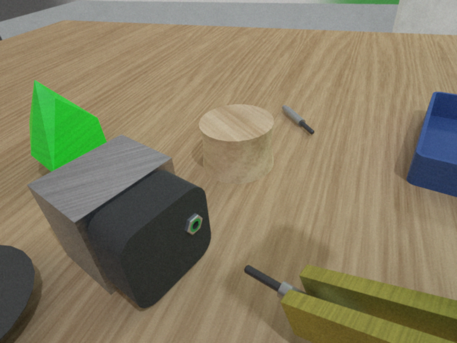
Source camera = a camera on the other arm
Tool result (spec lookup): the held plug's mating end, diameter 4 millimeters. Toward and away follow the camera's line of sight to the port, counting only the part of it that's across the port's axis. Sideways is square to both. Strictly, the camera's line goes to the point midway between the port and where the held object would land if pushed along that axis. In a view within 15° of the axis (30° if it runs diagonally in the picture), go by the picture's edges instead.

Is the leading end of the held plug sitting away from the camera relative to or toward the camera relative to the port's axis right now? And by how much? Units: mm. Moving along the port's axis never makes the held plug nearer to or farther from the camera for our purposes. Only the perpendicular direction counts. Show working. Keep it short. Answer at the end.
Tip at [245, 268], port at [195, 225]
Gap along the axis ≈ 30.0 mm
Pushed straight in, it lands at [197, 238]
Its miss has a component of 8.3 px away from the camera
Scale that way ≈ 1.05 px/mm
Offset = 8.3 / 1.05 = 7.9 mm
Answer: Away, 7.9 mm
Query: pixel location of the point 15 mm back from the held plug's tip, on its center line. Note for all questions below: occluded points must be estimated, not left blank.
[274, 285]
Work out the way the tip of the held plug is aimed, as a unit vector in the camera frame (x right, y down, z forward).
[-0.82, -0.34, 0.46]
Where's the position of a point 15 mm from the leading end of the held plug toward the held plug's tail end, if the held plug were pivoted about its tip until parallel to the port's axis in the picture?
[273, 285]
